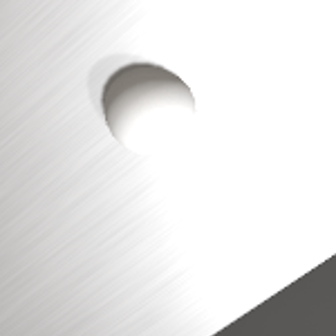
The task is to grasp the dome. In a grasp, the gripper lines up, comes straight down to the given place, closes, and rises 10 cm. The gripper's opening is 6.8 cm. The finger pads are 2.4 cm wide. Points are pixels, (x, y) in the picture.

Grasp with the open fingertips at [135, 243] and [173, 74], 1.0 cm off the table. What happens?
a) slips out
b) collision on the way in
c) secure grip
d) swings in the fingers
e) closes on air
a
